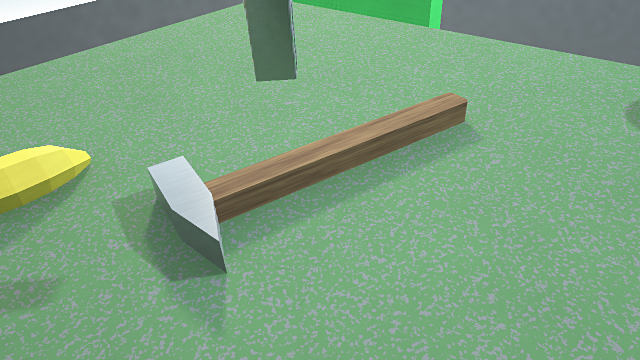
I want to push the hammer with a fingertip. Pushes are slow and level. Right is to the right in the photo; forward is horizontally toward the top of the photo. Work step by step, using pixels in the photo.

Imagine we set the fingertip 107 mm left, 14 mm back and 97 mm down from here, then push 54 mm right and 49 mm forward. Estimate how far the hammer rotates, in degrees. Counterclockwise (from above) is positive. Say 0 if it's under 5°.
Center of mass: (213, 195)
Path: (94, 267) to (212, 205)
Looking along the push, its line passes 8 mm right of the center of mass.
Pushing on the right turns it counterclockwise.
Answer: 10
